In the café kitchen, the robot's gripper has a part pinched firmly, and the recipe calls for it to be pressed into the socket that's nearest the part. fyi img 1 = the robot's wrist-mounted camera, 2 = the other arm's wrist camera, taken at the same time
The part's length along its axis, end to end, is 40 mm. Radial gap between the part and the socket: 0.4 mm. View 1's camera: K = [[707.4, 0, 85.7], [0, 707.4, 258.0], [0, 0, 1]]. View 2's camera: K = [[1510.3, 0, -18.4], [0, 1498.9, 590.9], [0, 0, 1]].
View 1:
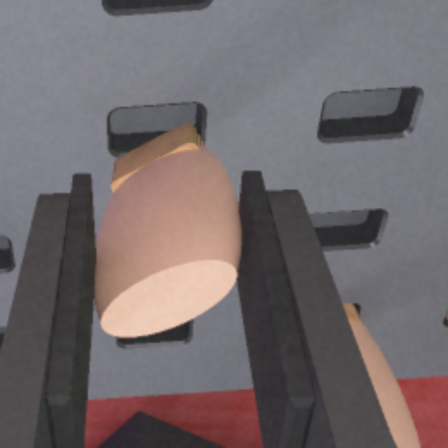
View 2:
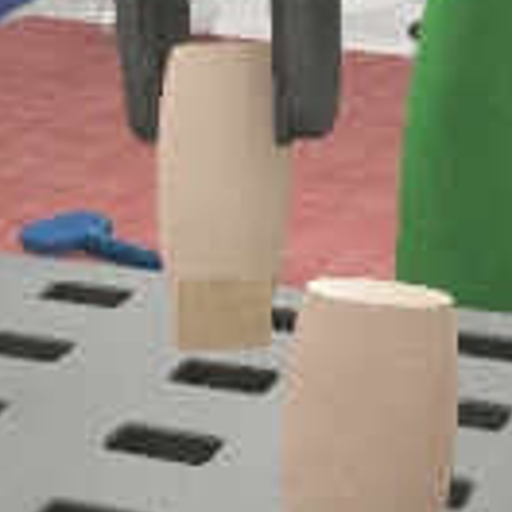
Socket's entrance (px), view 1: (156, 130)
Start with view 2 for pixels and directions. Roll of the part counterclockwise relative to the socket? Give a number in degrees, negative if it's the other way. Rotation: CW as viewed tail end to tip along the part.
28
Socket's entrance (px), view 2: (224, 376)
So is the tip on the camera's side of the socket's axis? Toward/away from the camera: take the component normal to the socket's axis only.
Yes
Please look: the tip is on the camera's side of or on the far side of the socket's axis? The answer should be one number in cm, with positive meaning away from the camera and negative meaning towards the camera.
-0.2
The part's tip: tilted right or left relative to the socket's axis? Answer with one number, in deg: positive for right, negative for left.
1
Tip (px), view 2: (221, 346)
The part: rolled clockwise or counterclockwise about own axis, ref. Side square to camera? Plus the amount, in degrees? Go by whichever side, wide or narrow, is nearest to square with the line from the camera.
8 deg counterclockwise
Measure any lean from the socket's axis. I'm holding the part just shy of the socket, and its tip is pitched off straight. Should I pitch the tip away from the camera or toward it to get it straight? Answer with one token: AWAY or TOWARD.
AWAY
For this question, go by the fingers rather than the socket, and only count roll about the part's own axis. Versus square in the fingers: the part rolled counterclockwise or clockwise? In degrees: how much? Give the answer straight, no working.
28 deg counterclockwise
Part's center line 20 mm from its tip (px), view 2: (224, 199)
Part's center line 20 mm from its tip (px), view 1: (163, 215)
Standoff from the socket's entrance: 0.5 cm
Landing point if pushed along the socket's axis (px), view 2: (220, 380)
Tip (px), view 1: (161, 159)
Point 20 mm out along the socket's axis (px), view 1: (174, 214)
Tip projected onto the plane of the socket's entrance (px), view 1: (157, 140)
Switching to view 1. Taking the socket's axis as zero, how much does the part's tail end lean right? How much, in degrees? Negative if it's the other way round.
-3
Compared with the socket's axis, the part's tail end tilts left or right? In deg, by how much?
3 deg left
